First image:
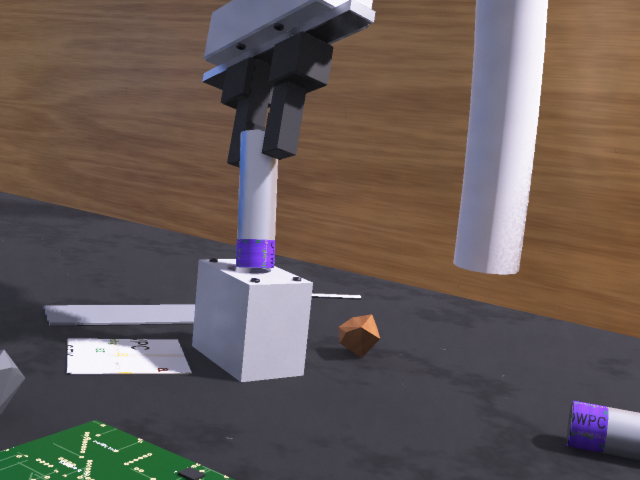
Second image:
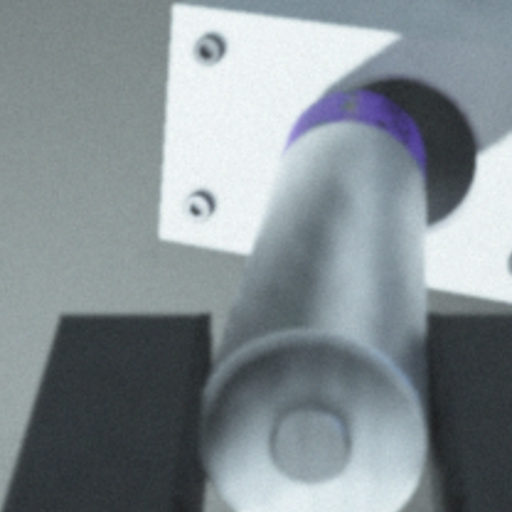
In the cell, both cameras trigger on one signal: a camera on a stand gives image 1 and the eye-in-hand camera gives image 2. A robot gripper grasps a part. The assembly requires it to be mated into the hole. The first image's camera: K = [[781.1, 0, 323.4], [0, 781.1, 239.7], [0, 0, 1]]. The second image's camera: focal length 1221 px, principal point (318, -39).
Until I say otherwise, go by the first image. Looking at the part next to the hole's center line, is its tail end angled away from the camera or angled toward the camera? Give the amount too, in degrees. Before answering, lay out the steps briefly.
If it were straight, the part would be seen about 79° from end-on
It's seen about 89° from end-on
Its tail end leans 89 - 79 = 10° away from the camera, so its tip points toward the camera
So: Away, 10 deg

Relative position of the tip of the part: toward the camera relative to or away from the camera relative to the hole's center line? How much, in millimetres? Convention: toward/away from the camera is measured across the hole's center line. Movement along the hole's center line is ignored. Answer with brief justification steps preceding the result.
The first image: tip at (255, 267), hole at (248, 268)
The second image: tip at (354, 156), hole at (398, 156)
Let g be the gap along the axis, d the offset away from the first image's camera, and s the offset to the right in the first image
s ≈ 3.0 mm
In the first image it looks 0.7 mm out along the axis: 0.98 g + 0.2 d = 0.7
In the second image it looks -4.7 mm across the axis (right is positive): 1.0 d - 0.01 s = -4.7
Solving: g = 1.7 mm, d = -4.7 mm
So: Toward, 4.7 mm
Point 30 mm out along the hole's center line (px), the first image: (254, 207)
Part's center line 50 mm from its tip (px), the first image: (258, 163)
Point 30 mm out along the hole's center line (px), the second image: (344, 235)
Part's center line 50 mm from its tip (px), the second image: (325, 346)
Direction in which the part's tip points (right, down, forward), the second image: [0.08, -0.18, 0.98]
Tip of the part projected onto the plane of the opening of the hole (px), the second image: (357, 153)
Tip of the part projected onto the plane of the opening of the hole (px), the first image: (254, 271)

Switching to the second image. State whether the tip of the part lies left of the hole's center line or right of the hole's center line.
Left

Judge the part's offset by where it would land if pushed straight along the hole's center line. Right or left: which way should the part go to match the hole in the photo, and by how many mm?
Right, 5.6 mm
